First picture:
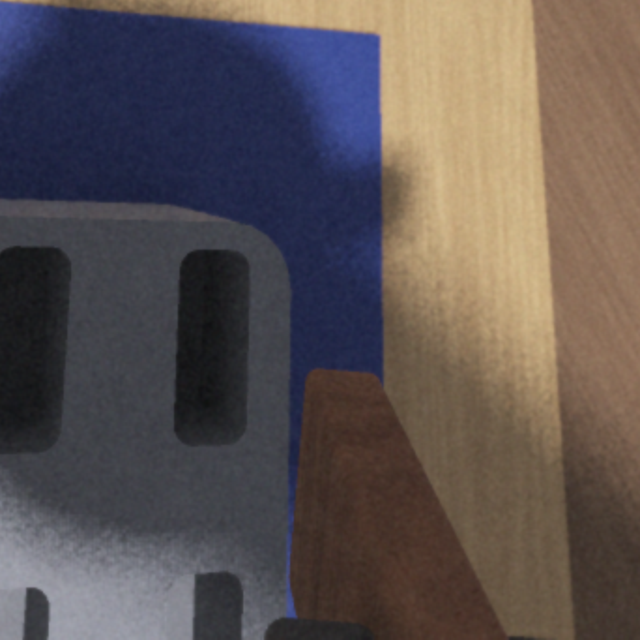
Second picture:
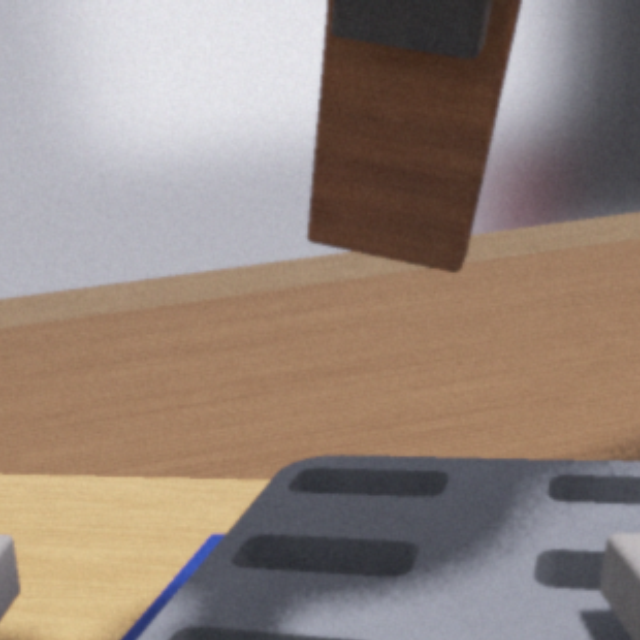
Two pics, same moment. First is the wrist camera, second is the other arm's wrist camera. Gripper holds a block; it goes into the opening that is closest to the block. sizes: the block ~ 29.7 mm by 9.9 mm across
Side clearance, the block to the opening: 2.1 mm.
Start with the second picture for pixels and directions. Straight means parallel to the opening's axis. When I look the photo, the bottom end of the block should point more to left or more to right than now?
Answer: right
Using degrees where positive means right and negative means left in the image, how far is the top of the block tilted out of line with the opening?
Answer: 10°
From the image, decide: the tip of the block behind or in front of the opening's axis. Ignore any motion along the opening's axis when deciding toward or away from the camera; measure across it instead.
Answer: in front
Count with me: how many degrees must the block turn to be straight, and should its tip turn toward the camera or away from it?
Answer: 18 degrees, toward the camera.
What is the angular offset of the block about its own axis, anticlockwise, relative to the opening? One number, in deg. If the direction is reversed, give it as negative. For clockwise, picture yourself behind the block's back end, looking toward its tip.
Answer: 0
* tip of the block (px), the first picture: [333, 480]
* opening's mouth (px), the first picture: [213, 345]
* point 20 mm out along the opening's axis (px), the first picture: [253, 373]
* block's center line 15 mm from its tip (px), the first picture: [360, 563]
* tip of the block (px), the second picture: [386, 247]
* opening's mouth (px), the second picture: [368, 481]
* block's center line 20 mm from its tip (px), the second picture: [403, 137]
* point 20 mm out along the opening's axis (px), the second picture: [362, 391]
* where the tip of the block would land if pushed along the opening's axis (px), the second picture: [396, 481]
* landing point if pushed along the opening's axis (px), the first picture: [214, 381]
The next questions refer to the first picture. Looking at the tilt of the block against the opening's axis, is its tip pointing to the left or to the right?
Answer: right
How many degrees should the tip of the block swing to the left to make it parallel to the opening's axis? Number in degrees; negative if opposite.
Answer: 15
